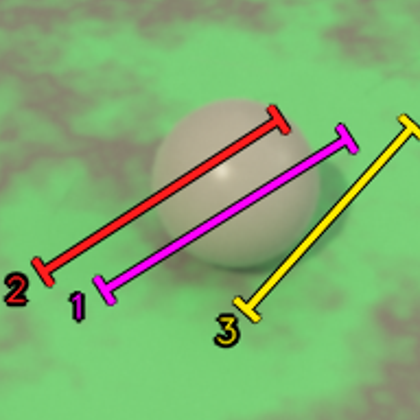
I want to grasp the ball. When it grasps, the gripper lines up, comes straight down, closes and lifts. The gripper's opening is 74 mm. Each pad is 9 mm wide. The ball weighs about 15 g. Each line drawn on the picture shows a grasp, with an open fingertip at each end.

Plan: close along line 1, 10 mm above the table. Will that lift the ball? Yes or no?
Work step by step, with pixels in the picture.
Open fingertips: (104, 290) and (347, 139)
Way in: clear.
The fingers overlap it by 26 mm from their tips.
Width at the pads: 36 mm
Once gripped, the pads press on it head-on.
Weight: about 15 g
Center of mass: (236, 182), 0 mm horizontally from the middle of where it's gripped
The pads can hold that.
Answer: Yes
